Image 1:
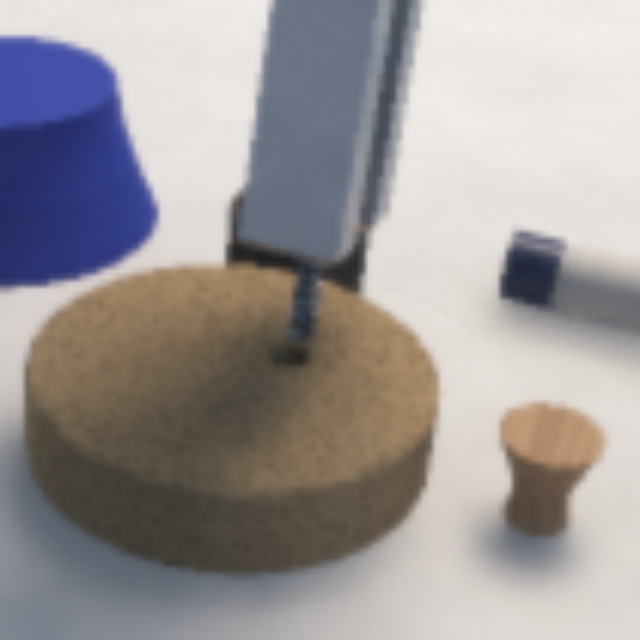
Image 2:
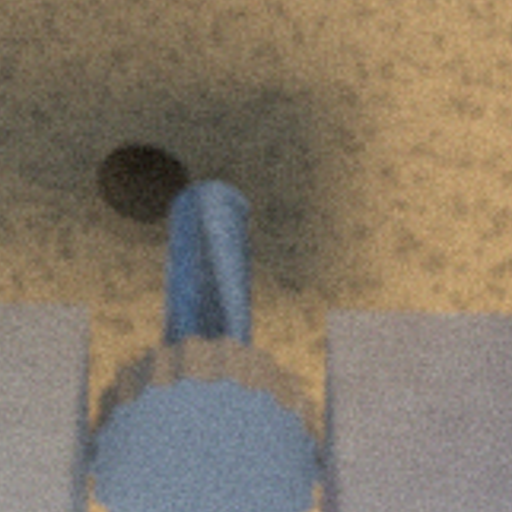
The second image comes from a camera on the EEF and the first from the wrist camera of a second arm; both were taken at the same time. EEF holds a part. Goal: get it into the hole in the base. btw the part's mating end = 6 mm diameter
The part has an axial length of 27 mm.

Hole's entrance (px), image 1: (290, 355)
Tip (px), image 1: (300, 336)
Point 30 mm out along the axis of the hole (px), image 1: (301, 233)
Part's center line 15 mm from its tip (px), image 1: (309, 273)
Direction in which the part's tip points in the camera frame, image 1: [-0.14, 0.92, 0.36]
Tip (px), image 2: (209, 214)
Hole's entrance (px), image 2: (139, 192)
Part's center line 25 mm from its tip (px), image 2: (205, 445)
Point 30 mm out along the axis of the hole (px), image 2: (39, 461)
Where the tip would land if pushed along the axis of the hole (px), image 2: (213, 201)
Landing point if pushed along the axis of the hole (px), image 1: (299, 343)
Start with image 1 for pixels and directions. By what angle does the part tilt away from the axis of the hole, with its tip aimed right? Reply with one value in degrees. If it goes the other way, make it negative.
-3
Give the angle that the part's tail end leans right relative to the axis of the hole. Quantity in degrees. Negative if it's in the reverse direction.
3
